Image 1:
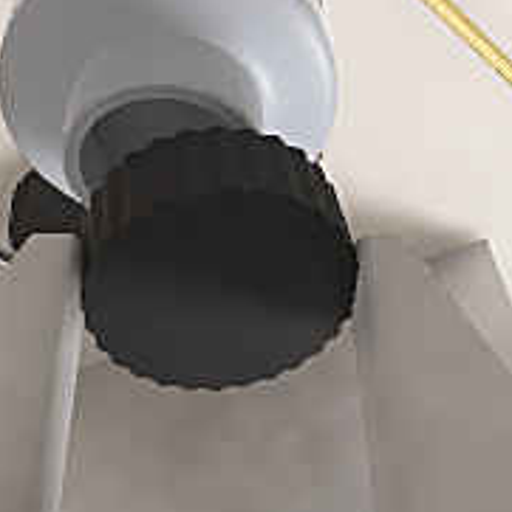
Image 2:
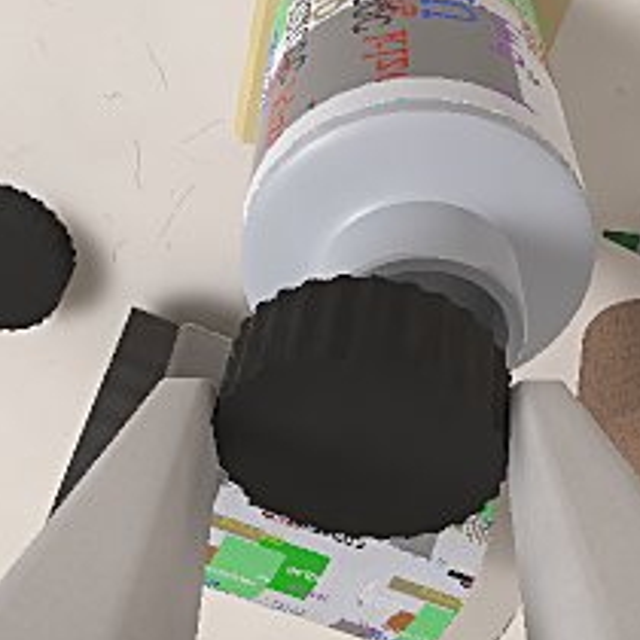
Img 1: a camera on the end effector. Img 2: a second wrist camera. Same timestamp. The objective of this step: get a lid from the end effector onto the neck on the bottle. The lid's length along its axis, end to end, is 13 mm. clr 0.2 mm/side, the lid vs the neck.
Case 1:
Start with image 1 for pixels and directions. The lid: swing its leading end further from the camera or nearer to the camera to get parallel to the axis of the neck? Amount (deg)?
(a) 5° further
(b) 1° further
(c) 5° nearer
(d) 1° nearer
c

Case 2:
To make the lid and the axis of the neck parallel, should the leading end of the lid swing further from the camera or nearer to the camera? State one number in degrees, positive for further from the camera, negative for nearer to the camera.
-5

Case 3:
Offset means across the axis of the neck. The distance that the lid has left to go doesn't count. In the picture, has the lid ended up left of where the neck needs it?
No

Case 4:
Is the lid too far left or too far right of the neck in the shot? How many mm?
Right, 7.2 mm

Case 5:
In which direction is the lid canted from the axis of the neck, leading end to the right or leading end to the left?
left

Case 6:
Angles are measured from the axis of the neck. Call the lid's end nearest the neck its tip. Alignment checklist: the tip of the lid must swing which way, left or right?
right

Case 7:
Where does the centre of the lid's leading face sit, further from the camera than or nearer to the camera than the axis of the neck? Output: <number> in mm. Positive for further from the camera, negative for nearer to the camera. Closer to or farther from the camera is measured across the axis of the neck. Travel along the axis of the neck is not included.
2.7

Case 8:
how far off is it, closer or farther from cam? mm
farther, 2.7 mm
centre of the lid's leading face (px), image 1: (211, 235)
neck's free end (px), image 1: (163, 166)
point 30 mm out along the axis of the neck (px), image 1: (151, 326)
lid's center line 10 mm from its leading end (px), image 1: (220, 284)
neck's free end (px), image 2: (420, 340)
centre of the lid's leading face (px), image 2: (369, 378)
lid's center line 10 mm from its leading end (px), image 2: (360, 439)
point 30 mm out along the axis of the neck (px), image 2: (430, 512)
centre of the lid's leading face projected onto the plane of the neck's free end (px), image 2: (369, 322)
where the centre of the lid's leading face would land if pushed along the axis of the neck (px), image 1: (212, 183)

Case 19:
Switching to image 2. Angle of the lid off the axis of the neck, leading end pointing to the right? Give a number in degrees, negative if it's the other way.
7
